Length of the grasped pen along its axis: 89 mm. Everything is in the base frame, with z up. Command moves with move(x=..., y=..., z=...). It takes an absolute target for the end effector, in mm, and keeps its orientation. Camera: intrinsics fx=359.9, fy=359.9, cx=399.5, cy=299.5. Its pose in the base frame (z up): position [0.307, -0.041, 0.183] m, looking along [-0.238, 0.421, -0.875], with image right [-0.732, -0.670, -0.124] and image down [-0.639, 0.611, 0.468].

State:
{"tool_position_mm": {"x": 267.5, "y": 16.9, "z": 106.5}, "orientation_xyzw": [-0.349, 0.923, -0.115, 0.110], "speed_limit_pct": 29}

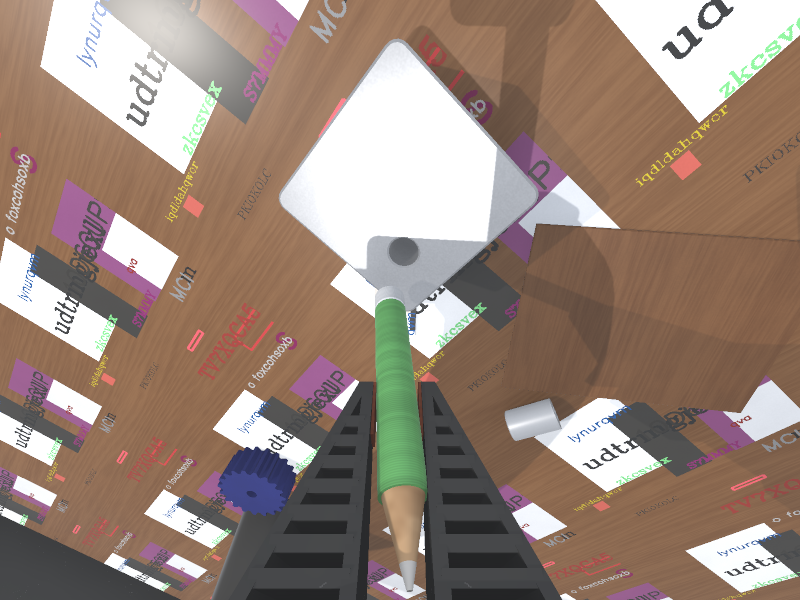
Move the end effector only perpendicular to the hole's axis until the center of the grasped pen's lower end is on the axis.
move(x=273.6, y=4.5, z=106.5)
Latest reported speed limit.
29%
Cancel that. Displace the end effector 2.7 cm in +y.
move(x=267.5, y=43.9, z=106.5)
